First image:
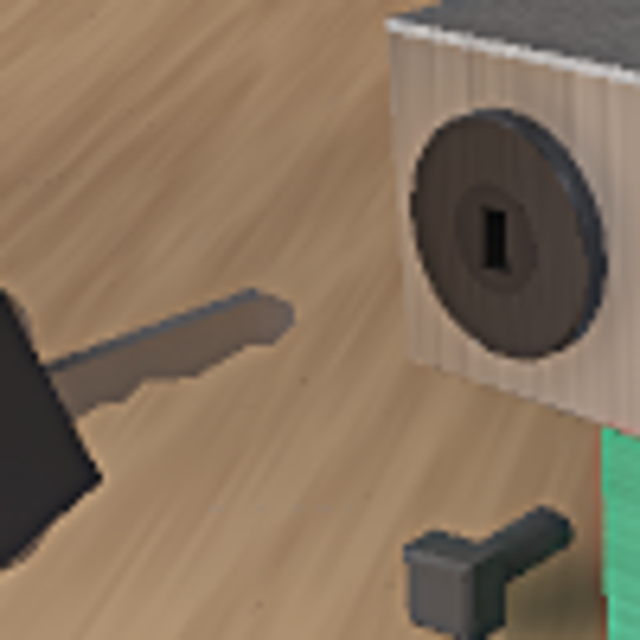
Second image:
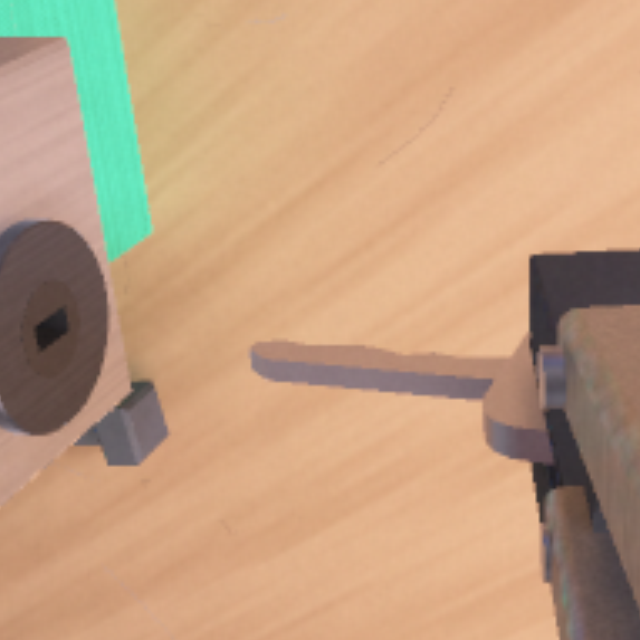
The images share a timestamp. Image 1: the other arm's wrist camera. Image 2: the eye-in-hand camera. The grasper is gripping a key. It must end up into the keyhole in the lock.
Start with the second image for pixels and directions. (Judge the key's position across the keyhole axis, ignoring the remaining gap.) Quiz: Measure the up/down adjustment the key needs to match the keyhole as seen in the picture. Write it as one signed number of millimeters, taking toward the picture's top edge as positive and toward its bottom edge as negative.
+1.0 mm
